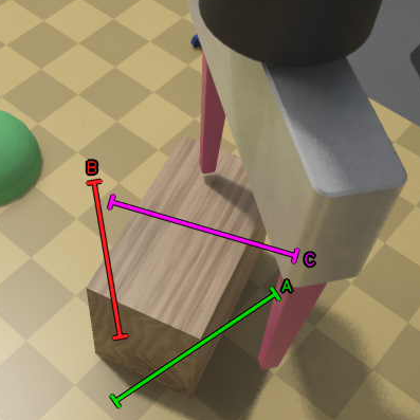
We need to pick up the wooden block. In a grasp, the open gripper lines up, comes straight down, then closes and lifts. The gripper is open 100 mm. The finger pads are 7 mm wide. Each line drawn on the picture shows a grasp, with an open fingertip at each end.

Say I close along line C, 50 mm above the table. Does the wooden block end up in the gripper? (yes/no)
yes
